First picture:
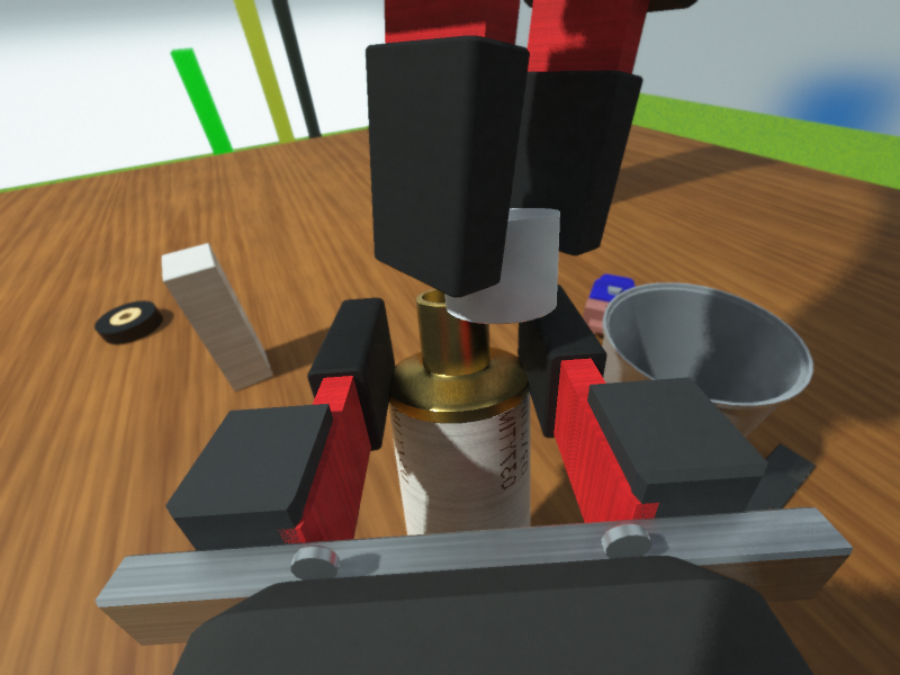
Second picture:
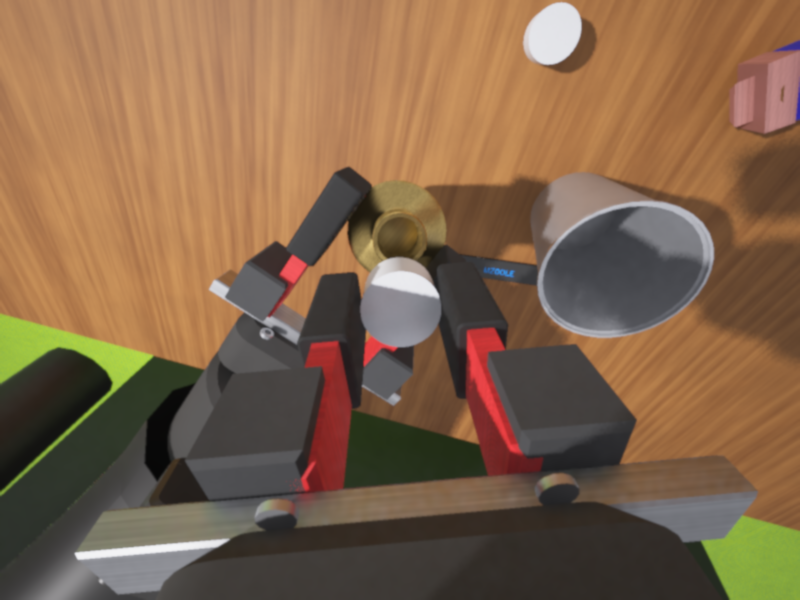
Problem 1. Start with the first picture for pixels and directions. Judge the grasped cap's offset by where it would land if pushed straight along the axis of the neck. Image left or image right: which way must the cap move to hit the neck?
Image left

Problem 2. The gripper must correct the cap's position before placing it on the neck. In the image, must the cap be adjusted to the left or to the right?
To the left

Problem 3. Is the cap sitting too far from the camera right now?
No

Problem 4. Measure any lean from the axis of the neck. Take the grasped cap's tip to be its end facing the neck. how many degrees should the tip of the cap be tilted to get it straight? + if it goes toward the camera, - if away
+2°
